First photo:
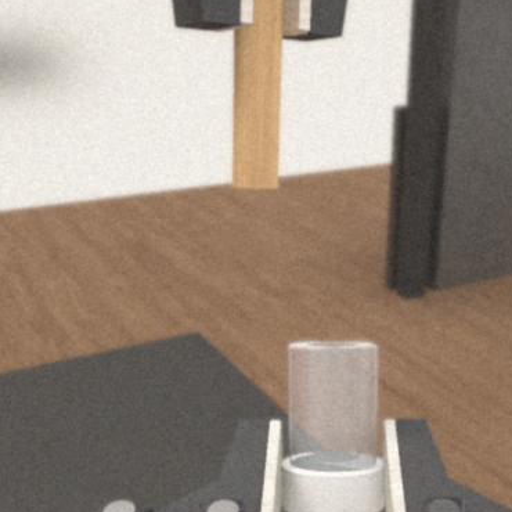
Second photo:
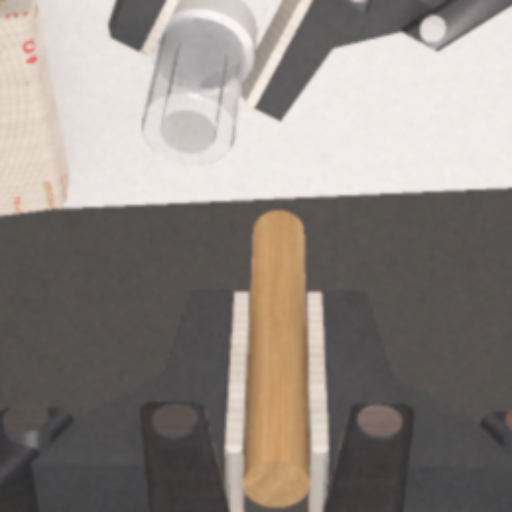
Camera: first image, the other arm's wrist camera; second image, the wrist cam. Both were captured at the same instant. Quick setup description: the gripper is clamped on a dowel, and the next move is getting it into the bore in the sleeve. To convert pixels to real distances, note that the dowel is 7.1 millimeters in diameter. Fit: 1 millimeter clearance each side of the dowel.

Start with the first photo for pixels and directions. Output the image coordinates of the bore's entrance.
(332, 344)
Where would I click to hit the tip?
(255, 186)
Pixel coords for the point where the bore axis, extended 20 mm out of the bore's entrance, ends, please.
(332, 226)
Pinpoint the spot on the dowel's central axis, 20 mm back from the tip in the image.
(257, 45)
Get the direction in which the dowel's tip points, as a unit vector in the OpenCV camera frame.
[-0.05, 0.95, 0.32]
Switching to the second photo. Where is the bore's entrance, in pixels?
(188, 132)
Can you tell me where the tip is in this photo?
(278, 231)
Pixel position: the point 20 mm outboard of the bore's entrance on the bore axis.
(172, 219)
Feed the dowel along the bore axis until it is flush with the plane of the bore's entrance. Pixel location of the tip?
(288, 118)
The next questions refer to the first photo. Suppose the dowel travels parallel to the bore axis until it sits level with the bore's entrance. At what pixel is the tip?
(257, 349)
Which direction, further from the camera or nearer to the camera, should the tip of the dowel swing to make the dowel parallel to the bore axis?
nearer
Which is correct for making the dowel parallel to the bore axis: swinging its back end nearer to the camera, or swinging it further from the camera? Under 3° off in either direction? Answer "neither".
further
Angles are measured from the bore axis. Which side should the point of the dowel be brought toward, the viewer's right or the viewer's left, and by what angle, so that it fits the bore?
The viewer's right, 2.5°
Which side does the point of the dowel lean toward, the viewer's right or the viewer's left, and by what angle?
The viewer's left, 2.5°
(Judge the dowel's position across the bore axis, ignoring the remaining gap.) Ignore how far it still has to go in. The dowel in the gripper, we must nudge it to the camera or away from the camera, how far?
Away from the camera, 11 mm.
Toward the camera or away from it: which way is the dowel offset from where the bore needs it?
Toward
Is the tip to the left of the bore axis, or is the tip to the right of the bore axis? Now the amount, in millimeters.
left, 12 mm
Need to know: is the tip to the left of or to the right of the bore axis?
left
